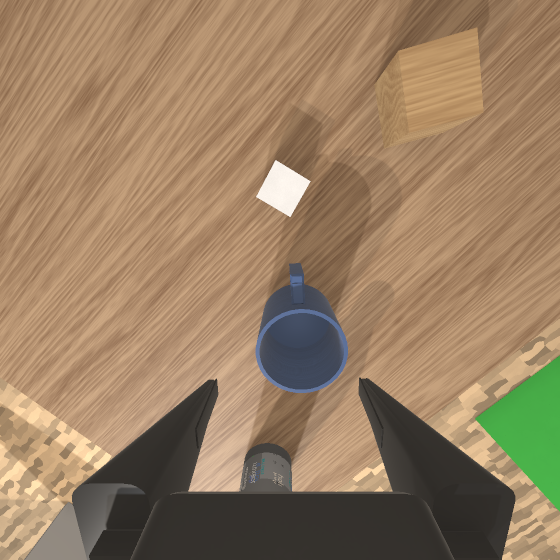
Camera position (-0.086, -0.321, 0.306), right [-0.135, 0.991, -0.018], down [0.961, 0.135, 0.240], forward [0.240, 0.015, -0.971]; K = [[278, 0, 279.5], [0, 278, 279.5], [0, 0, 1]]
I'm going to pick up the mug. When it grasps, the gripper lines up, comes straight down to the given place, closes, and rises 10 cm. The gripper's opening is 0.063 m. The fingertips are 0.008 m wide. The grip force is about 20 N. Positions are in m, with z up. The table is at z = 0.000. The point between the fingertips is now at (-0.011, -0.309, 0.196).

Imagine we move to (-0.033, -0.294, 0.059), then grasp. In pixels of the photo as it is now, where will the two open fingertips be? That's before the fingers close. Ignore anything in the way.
(271, 275) and (340, 274)

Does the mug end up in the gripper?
Yes

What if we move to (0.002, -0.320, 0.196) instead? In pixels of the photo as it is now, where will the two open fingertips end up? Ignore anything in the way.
(191, 407) and (328, 406)

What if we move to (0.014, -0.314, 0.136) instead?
(228, 364) and (321, 363)
